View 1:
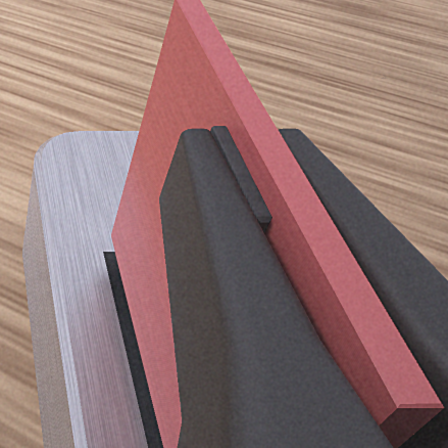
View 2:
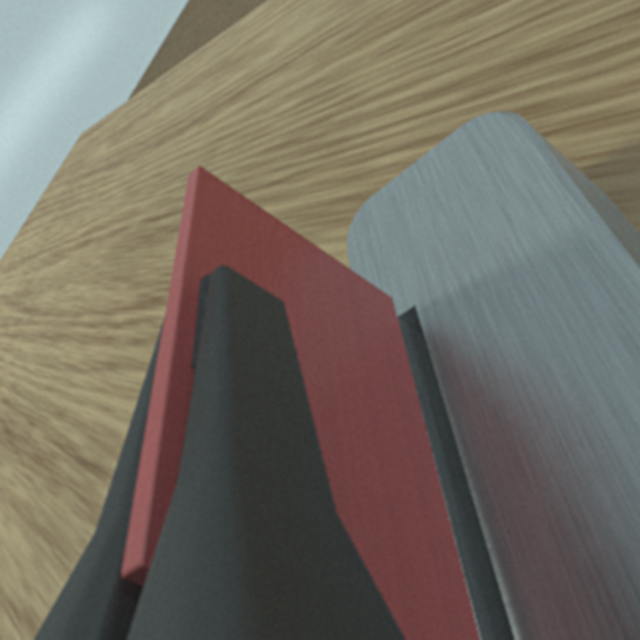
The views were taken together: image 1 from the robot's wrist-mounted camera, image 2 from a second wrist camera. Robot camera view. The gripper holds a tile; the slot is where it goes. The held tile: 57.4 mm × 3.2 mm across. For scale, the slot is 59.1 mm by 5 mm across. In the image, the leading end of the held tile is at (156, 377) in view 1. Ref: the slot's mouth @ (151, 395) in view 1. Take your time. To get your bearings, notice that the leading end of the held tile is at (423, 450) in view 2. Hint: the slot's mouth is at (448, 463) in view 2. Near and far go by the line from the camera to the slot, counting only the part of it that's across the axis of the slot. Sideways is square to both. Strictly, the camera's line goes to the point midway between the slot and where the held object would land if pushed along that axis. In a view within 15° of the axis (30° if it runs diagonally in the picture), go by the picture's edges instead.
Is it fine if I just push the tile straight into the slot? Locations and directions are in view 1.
Yes. It's lined up and straight, so push it straight in.
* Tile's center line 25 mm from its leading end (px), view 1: (198, 282)
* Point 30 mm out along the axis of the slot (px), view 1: (201, 287)
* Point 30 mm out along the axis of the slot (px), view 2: (316, 386)
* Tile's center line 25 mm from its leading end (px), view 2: (310, 384)
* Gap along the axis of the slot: 5.7 mm
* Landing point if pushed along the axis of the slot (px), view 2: (446, 463)
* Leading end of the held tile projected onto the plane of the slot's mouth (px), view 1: (148, 394)
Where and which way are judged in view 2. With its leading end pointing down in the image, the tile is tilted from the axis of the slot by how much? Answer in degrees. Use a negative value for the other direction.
0
